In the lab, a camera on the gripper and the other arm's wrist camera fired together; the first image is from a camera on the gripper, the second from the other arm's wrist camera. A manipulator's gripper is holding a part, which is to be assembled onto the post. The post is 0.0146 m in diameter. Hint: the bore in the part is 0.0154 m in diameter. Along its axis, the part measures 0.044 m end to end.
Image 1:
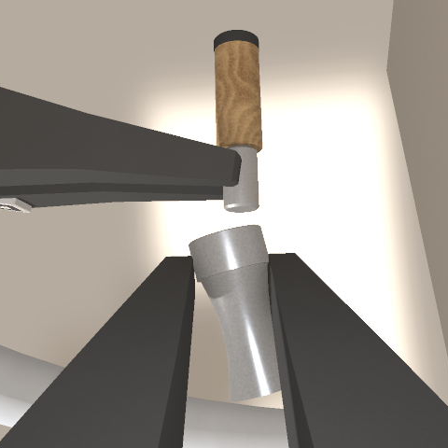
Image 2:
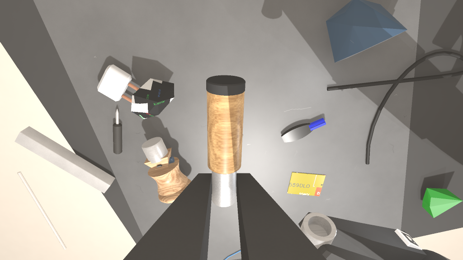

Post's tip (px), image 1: (241, 209)
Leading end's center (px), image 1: (224, 235)
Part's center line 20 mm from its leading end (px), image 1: (242, 303)
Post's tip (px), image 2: (223, 200)
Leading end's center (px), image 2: (319, 226)
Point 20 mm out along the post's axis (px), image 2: (223, 225)
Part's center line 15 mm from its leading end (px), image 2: (314, 238)
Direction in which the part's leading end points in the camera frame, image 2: [0.07, -0.79, -0.61]
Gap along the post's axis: 21 mm
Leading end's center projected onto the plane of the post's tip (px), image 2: (325, 200)
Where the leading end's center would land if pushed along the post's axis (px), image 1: (223, 166)
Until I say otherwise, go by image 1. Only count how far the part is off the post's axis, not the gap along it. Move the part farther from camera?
Yes
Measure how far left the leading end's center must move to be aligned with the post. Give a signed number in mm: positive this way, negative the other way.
-6
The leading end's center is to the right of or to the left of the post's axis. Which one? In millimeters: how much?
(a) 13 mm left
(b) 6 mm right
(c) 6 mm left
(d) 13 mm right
c
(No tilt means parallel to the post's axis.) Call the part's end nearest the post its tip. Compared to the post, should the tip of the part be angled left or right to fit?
Right.
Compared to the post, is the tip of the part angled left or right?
Left.
